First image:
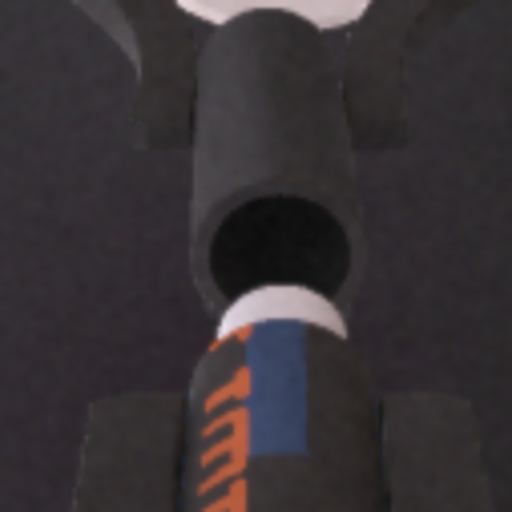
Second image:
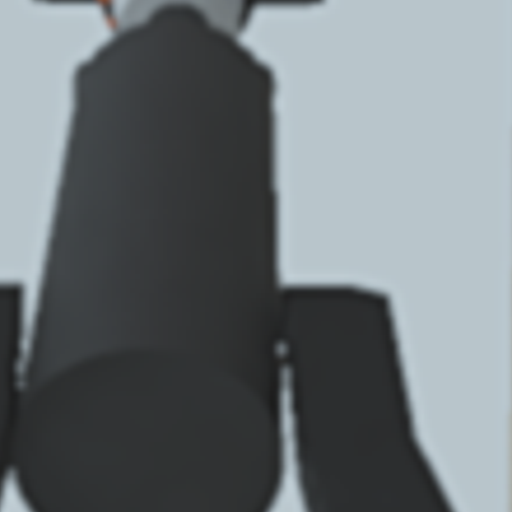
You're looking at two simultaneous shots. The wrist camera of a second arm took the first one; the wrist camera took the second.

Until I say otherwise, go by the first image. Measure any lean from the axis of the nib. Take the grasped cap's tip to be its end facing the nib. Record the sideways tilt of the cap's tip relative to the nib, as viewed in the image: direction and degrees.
Right, 2°
